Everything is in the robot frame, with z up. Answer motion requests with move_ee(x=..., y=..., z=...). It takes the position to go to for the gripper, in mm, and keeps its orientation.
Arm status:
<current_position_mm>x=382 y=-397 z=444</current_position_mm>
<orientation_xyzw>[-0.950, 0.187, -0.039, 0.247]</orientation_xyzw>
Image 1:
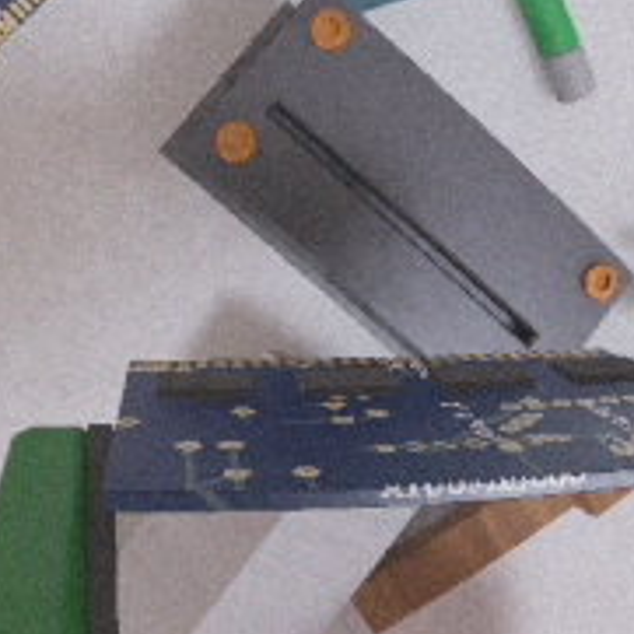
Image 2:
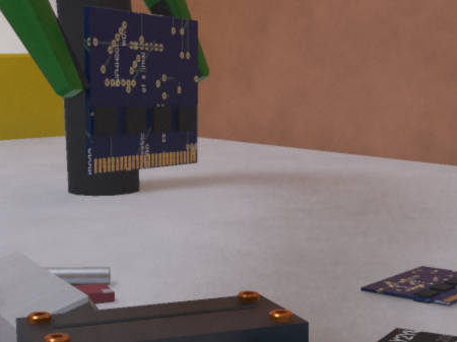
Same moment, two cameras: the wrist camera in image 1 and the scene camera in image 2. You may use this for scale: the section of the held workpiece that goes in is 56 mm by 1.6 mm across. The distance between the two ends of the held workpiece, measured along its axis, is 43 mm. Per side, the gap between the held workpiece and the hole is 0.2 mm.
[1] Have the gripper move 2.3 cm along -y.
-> move_ee(x=382, y=-420, z=444)
